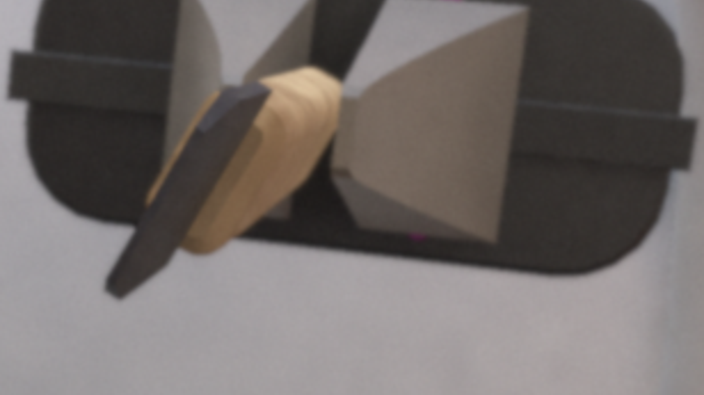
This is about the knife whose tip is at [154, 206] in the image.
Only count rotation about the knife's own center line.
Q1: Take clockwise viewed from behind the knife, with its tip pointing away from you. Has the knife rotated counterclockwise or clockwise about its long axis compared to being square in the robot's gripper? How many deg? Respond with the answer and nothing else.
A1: 25° counterclockwise

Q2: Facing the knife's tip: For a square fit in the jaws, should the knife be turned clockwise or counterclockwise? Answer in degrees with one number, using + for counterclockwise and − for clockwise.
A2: 25

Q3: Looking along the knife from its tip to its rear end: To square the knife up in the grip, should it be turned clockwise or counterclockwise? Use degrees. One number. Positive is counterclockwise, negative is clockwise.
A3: 25
